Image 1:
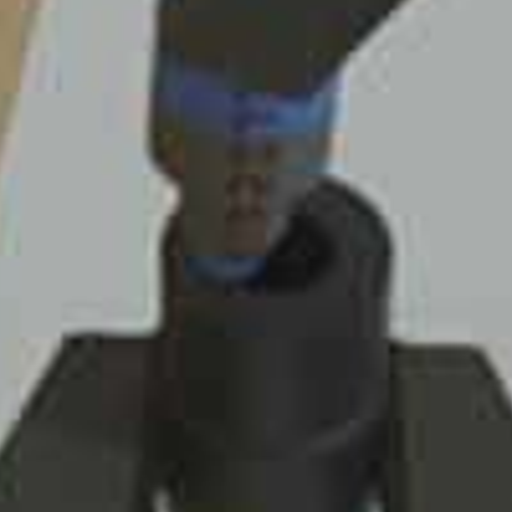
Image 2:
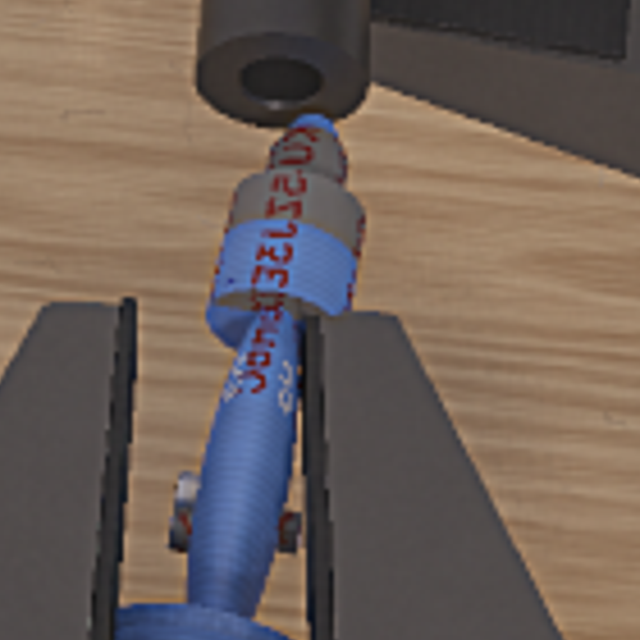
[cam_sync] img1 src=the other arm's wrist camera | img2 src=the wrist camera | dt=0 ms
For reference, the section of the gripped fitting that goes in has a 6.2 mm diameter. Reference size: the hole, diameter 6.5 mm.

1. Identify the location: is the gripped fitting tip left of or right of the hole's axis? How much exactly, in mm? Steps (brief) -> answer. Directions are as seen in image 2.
Tip at (315, 126), hole at (281, 83)
Gap along the axis ≈ 2.0 mm
Pushed straight in, it lands at (316, 104)
Its miss has a component of 36.4 px right
Scale that way ≈ 12.84 px/mm
Offset = 36.4 / 12.84 = 2.8 mm
Answer: 2.8 mm right
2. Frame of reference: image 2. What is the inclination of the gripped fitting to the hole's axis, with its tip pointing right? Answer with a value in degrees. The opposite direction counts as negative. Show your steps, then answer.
Tip at (315, 126)
30 mm back along its center line: (244, 484)
If it were straight, that would be at (300, 505)
The difference has a component of 56.8 px left
At about 14.86 px/mm, that's 56.8 / 14.86 = 3.8 mm
Its back end leans asin(3.8 / 30) = 7° that way, so its tip points right
Answer: 7
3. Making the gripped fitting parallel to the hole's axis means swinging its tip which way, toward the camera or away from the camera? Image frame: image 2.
Toward
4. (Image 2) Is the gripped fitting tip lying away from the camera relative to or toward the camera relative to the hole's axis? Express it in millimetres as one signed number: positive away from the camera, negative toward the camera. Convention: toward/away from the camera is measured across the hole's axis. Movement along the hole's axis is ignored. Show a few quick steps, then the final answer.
Image 2: tip at (315, 126), hole at (281, 83)
Image 1: tip at (227, 259), hole at (276, 248)
Let g be the gap along the axis, d the offset away from image 2's camera, and s the offset to the right in image 2
s ≈ 2.8 mm
In image 2 it looks 3.2 mm out along the axis: 0.84 g + 0.55 d - 0.01 s = 3.2
In image 1 it looks -2.7 mm across the axis (right is positive): -1.0 d = -2.7
Solving: g = 2.1 mm, d = 2.7 mm
Answer: 2.7
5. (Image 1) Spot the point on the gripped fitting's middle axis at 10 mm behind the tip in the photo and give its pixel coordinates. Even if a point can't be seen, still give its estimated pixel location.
(241, 114)
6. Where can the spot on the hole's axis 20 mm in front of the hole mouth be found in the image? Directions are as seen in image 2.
(267, 320)
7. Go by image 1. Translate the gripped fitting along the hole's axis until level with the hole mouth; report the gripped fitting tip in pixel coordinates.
(227, 284)
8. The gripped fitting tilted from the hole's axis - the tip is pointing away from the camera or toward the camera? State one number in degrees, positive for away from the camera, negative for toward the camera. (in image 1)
-7
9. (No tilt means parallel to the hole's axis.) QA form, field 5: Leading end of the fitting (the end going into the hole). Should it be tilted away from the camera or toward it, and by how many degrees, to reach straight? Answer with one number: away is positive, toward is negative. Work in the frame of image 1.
7°
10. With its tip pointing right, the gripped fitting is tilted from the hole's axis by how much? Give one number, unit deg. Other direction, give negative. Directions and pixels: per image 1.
-4
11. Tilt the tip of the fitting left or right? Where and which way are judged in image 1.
Right
